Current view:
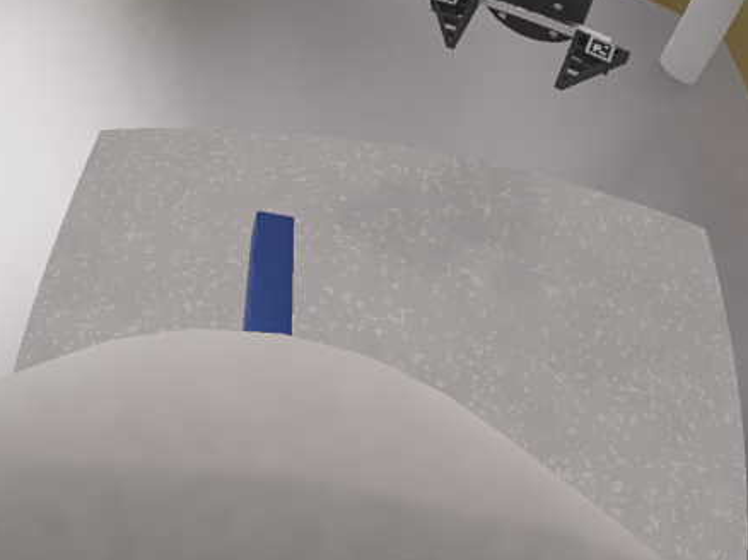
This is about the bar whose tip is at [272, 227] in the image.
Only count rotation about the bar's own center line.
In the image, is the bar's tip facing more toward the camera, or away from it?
Away
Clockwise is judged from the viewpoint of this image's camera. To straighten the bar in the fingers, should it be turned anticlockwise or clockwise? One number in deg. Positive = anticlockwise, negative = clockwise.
12.6
